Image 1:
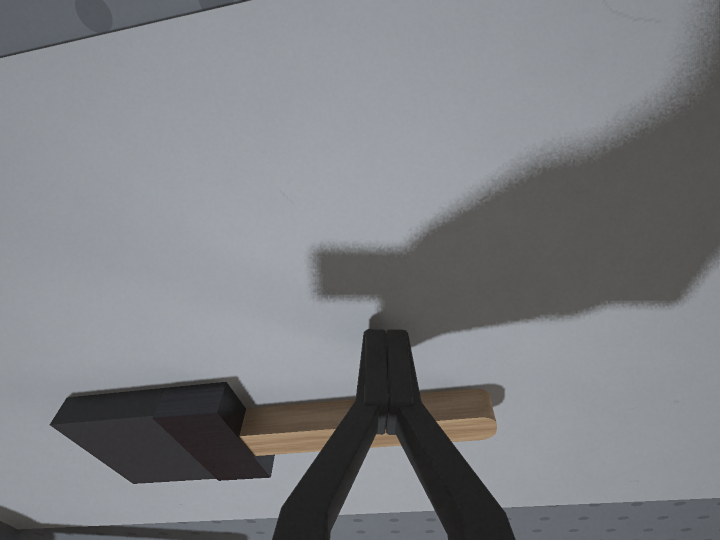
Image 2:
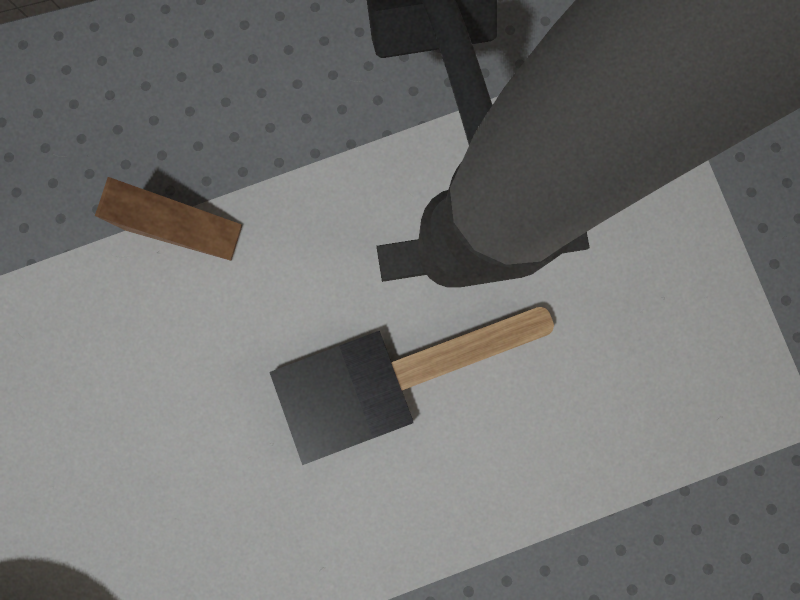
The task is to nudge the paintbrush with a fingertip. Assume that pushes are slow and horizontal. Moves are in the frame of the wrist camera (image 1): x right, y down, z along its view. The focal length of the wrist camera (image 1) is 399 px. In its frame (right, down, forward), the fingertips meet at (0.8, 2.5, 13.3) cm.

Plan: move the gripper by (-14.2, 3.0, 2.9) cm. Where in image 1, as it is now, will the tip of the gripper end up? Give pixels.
(32, 405)

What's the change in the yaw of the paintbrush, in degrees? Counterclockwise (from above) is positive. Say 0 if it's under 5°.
0
